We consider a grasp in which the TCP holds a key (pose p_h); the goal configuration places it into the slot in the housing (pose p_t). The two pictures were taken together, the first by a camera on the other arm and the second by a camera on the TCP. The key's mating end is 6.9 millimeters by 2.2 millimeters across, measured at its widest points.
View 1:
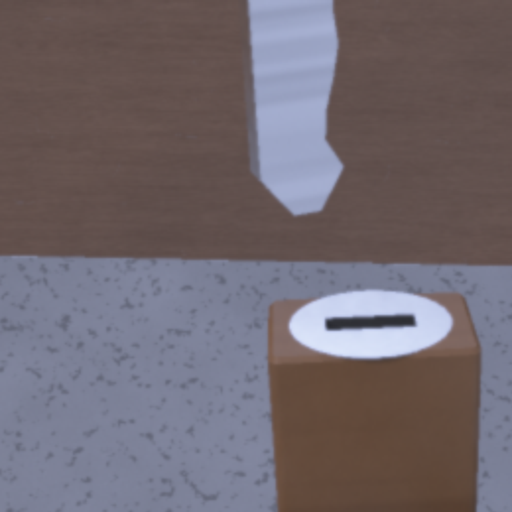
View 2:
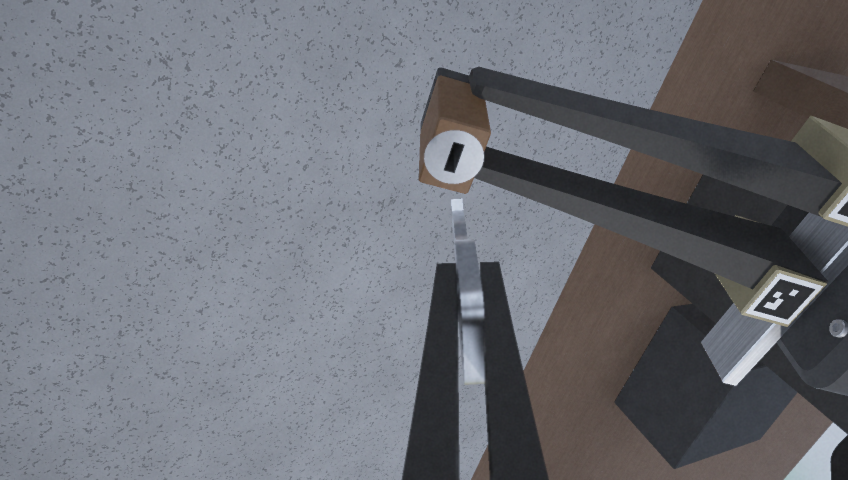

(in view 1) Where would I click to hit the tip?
[302, 208]

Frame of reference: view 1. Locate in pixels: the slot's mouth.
[370, 322]

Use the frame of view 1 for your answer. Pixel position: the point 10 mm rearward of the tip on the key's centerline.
[295, 70]

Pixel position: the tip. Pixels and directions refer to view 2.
[456, 203]

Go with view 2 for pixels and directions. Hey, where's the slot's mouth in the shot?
[454, 157]

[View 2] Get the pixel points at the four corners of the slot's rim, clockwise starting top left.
[453, 141], [464, 144], [454, 173], [443, 170]

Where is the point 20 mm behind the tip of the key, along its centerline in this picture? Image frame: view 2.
[463, 262]

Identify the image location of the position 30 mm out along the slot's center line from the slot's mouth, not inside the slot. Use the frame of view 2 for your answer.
[458, 236]

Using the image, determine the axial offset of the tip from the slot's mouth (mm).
10 mm

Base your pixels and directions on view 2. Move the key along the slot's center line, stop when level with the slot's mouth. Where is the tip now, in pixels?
[454, 178]

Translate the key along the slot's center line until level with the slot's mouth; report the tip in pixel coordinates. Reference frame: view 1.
[308, 335]

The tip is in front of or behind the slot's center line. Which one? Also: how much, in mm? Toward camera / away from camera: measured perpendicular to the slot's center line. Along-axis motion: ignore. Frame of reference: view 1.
In front, 2 mm

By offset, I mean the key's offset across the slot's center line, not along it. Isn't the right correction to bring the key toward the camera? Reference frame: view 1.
No

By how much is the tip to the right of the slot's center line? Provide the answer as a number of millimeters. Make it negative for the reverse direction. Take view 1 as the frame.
-5

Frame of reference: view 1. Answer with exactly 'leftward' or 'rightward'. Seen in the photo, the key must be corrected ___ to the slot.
rightward

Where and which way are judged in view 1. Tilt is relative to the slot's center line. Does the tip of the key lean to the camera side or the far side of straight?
It leans to the far side, by 2°.

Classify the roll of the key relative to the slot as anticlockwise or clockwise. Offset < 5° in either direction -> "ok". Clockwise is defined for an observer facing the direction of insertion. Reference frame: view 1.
Anticlockwise

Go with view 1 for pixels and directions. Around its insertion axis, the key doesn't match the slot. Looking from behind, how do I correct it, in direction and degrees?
Clockwise by 20°
